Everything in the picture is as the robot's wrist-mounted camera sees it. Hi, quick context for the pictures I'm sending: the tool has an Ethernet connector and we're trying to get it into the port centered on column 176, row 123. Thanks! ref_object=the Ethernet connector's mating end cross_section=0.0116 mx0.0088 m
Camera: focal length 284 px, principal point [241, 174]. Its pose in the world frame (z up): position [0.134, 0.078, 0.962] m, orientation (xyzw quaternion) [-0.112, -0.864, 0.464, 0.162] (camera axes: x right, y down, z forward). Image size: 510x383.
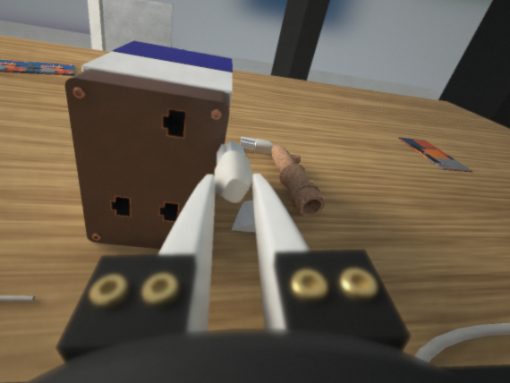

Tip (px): [230, 153]
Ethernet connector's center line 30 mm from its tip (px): [234, 184]
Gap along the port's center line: 0.001 m
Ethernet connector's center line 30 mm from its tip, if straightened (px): [230, 192]
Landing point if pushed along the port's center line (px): [230, 152]
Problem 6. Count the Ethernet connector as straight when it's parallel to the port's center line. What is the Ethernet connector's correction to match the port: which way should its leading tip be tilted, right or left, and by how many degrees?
Right, 2 degrees
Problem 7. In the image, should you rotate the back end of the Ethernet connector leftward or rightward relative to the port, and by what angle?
Leftward, 2°
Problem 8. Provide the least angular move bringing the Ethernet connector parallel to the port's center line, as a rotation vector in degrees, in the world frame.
[-6, 2, -2]
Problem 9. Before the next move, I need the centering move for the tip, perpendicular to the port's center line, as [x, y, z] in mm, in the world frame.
[23.6, -7.9, 10.1]
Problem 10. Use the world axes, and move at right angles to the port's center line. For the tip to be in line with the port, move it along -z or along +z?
+z
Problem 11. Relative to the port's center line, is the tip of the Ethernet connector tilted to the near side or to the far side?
Far side
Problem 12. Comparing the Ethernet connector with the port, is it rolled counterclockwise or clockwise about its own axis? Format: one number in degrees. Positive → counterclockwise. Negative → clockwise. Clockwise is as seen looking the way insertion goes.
-20
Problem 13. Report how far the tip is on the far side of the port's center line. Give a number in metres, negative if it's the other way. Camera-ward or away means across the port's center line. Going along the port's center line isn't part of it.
0.009
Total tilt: 7°
